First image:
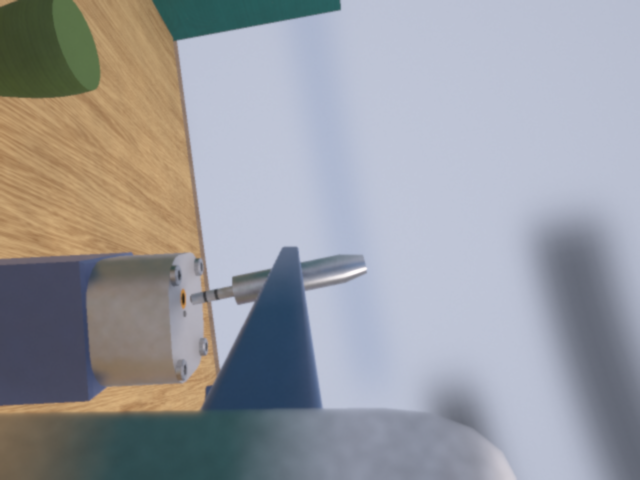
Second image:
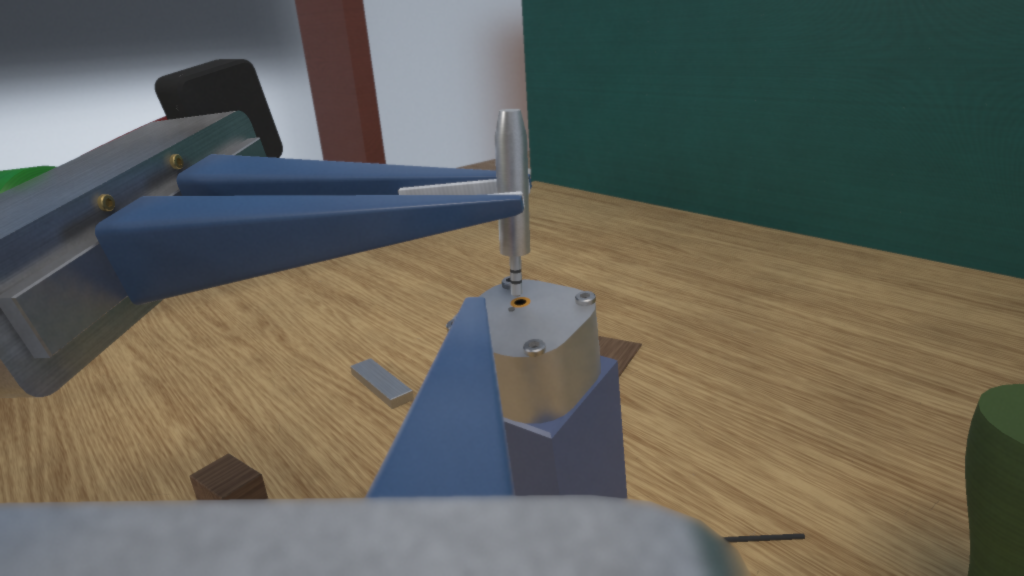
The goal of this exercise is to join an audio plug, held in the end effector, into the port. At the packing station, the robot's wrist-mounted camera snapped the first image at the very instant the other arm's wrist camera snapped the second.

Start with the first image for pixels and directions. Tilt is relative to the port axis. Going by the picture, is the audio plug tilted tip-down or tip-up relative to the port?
tip-down
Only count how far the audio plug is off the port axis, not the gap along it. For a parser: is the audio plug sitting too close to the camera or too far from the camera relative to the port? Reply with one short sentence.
It is too close to the camera.
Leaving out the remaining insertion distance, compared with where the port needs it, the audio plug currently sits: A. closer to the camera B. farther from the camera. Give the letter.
A
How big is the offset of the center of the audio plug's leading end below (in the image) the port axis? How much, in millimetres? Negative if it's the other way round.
0.4
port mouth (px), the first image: (183, 298)
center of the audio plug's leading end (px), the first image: (191, 299)
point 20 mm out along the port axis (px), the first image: (247, 295)
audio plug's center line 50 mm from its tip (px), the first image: (349, 267)
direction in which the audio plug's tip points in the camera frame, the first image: [-0.98, 0.20, 0.00]
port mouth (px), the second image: (520, 302)
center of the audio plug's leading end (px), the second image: (516, 294)
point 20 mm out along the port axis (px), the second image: (511, 243)
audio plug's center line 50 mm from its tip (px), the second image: (510, 127)
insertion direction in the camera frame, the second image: [0.14, 0.87, 0.48]
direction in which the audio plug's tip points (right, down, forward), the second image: [0.04, 0.93, 0.38]
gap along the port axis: 2.7 mm
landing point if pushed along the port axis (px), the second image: (517, 302)
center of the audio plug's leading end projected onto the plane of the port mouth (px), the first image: (182, 300)
